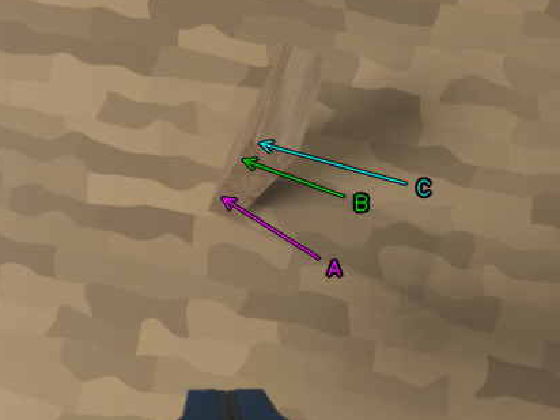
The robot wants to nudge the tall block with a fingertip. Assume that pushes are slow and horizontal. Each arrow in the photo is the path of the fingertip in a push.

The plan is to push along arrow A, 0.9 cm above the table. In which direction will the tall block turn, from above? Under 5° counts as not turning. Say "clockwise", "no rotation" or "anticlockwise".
clockwise

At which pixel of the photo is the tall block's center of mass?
(254, 152)

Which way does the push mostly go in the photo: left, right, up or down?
left

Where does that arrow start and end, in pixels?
From (318, 258) to (223, 198)
